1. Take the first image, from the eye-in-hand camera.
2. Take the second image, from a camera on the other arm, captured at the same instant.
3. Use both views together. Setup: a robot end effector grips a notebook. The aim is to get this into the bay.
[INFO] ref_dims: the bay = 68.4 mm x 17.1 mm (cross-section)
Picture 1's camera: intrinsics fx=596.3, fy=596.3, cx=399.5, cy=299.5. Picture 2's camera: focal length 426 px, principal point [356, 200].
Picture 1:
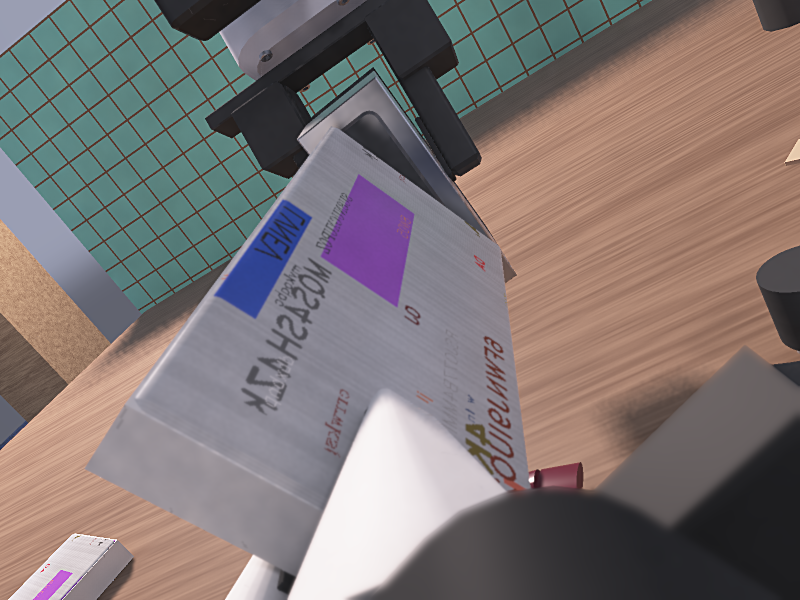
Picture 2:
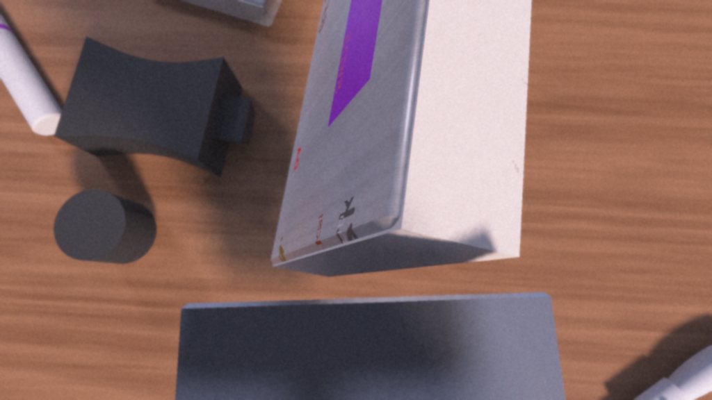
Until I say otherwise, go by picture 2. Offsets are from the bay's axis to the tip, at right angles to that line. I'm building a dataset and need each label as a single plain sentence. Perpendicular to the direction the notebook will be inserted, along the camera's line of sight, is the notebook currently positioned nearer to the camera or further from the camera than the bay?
It is positioned nearer to the camera.
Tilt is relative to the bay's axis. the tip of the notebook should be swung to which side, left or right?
right
